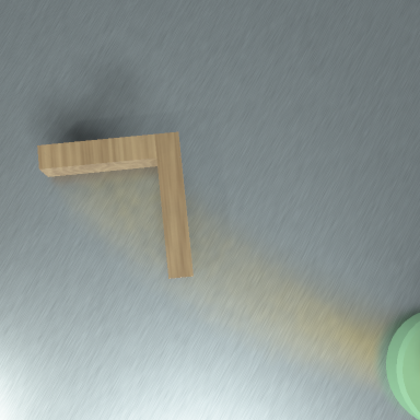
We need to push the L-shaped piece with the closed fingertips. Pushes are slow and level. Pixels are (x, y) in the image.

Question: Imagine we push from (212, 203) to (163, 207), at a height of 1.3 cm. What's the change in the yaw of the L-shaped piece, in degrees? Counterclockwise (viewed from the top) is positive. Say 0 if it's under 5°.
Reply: -15
